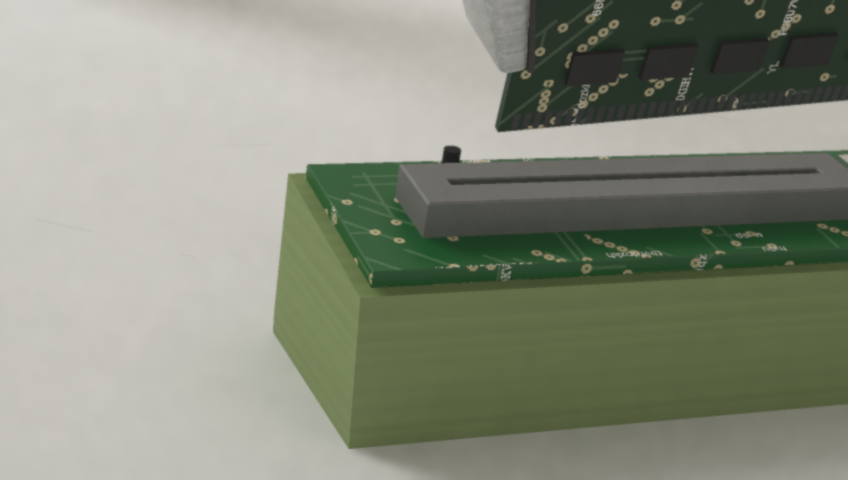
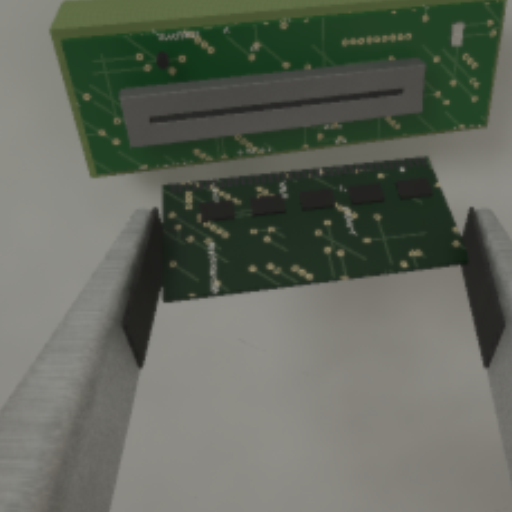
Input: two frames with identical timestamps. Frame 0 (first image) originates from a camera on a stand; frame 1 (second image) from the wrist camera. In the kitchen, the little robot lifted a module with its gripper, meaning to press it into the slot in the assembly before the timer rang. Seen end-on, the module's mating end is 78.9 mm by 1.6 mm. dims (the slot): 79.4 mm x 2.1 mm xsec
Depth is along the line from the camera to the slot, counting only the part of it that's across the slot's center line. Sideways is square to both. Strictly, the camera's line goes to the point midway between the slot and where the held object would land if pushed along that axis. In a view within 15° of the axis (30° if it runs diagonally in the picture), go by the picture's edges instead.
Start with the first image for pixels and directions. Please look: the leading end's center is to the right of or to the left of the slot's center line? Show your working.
Leading end at (699, 111), slot at (642, 175)
Gap along the axis ≈ 19.2 mm
Pushed straight in, it lands at (677, 206)
Its miss has a component of 40.5 px to the right
Scale that way ≈ 5.35 px/mm
Offset = 40.5 / 5.35 = 7.6 mm
So: right

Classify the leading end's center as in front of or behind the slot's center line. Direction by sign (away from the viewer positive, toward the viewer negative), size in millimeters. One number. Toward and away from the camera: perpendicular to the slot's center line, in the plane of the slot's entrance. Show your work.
The first image: leading end at (699, 111), slot at (642, 175)
The second image: leading end at (298, 171), slot at (281, 105)
Let g be the gap along the axis, d the offset away from the first image's camera, and s the offset to the right in the first image
s ≈ 7.6 mm
In the first image it looks 13.3 mm out along the axis: 0.92 g + 0.4 d - 0.01 s = 13.3
In the second image it looks -3.6 mm across the axis (right is positive): 0.78 d + 0.62 s = -3.6
Solving: g = 19.2 mm, d = -10.7 mm
So: -10.7

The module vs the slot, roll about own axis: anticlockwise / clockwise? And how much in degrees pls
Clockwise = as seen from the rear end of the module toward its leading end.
1° anticlockwise

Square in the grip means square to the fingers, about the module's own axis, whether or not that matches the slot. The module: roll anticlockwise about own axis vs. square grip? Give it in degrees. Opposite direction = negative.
0

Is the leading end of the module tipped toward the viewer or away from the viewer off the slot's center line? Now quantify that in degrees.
15° away

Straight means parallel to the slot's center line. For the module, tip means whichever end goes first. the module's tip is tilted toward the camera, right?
no

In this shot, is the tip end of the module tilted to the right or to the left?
It's tilted to the left.
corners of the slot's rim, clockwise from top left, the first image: (454, 179), (811, 168), (816, 172), (458, 184)
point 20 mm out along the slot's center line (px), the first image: (663, 79)
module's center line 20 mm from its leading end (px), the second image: (308, 221)
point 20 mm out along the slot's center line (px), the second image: (293, 133)
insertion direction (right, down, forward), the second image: [-0.22, -0.56, 0.80]
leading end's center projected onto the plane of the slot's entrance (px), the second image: (286, 143)
